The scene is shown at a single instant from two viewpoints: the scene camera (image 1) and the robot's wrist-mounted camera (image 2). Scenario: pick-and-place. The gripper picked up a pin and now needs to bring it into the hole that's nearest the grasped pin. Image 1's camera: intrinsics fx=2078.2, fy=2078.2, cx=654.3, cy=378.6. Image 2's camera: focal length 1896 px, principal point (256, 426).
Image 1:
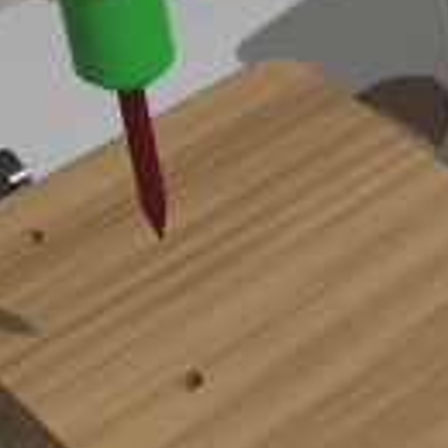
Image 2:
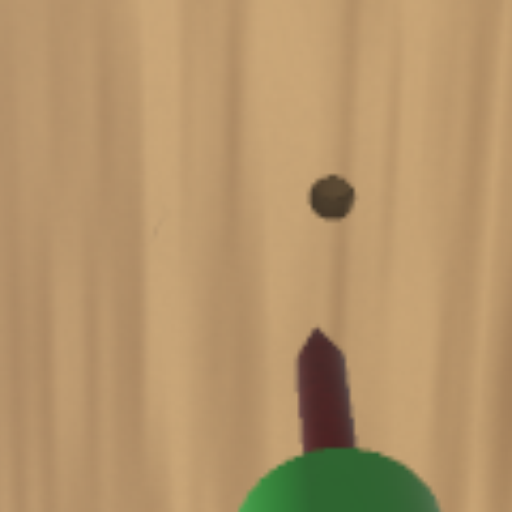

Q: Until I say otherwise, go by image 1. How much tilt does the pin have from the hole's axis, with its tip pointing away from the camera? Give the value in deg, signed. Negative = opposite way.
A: -6
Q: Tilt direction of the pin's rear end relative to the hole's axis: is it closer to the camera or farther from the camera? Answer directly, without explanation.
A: Farther
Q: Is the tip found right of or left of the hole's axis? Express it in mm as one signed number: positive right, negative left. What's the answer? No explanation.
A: 1.5
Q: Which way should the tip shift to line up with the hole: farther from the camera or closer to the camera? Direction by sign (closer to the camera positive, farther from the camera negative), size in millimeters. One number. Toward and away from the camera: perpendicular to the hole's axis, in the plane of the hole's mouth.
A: 0.0
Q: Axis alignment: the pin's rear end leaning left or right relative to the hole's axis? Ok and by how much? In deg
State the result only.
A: Right, 3°
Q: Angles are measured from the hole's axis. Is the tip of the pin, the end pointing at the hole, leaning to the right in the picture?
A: No
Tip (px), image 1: (161, 238)
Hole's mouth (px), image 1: (188, 381)
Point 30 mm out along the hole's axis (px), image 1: (144, 222)
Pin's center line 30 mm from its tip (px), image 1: (119, 38)
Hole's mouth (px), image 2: (332, 198)
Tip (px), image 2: (316, 330)
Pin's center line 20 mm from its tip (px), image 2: (332, 476)
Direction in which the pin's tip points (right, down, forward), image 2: [-0.02, -0.49, 0.87]
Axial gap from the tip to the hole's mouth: 26.7 mm
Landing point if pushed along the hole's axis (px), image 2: (324, 213)
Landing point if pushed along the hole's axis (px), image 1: (199, 378)
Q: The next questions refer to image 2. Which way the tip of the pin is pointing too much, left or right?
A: It points too much to the left.
